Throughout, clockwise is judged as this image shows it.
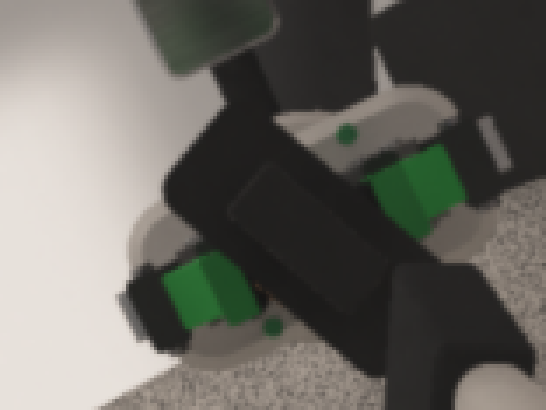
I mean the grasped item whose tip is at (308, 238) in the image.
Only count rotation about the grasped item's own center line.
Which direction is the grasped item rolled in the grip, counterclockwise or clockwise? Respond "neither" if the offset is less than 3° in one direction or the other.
Counterclockwise
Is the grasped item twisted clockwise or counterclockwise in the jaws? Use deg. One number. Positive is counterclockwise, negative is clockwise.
24
